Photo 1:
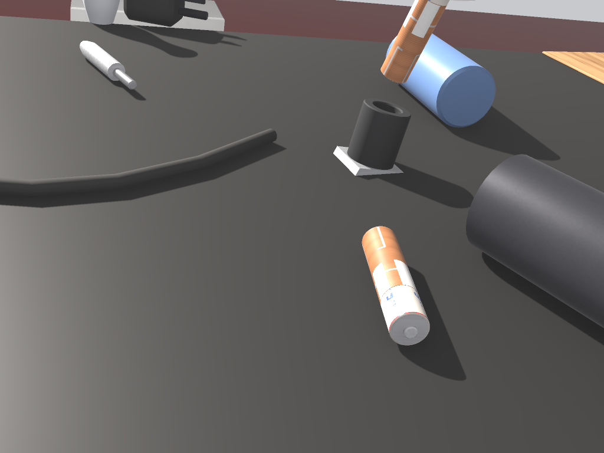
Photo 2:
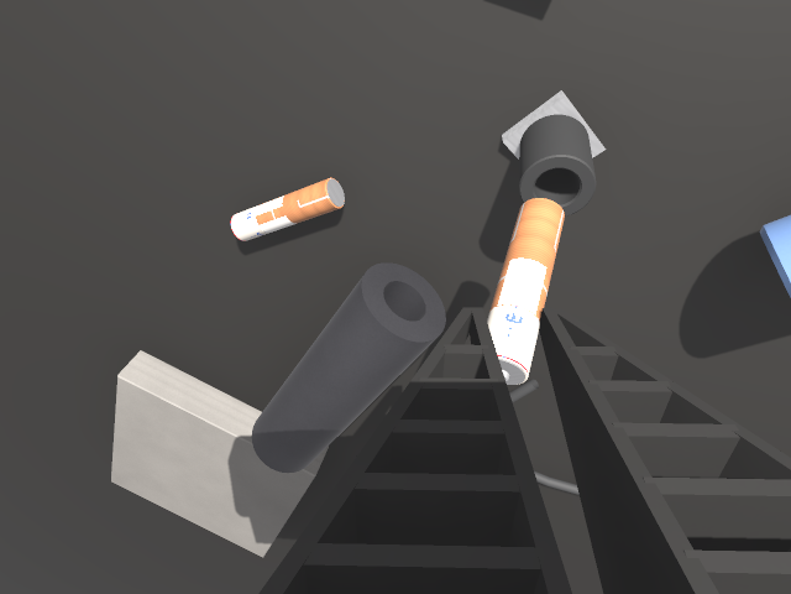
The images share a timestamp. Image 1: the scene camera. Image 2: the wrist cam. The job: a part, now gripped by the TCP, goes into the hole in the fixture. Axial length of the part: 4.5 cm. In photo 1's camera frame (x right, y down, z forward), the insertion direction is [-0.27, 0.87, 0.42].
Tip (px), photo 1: (393,75)
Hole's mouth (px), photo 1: (387,107)
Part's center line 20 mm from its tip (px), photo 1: (418,27)
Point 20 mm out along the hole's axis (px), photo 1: (405,56)
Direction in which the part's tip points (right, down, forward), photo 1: [-0.36, 0.72, 0.60]
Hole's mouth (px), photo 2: (556,188)
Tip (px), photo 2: (542,213)
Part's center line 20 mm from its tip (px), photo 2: (525,277)
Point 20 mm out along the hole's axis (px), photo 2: (560,237)
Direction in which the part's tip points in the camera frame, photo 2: [0.33, -0.78, 0.53]
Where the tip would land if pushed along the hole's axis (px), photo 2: (540,183)
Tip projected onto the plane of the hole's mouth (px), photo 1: (382,108)

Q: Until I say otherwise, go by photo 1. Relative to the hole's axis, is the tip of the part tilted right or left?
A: Left

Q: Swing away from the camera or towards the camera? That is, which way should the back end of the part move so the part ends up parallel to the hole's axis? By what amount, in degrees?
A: 11.6° away

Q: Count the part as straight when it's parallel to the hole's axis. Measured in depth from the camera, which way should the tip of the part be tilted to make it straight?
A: Toward the camera

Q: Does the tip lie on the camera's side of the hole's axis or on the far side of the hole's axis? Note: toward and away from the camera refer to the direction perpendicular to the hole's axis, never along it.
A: Camera's side

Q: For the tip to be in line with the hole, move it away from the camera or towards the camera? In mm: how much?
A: 3.9 mm away

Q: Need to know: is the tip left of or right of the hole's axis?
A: Left

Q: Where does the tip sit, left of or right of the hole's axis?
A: Left

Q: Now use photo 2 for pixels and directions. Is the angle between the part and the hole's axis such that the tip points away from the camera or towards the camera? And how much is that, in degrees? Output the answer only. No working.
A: 8.1° towards

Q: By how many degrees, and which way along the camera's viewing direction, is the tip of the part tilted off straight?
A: 8.1° toward the camera
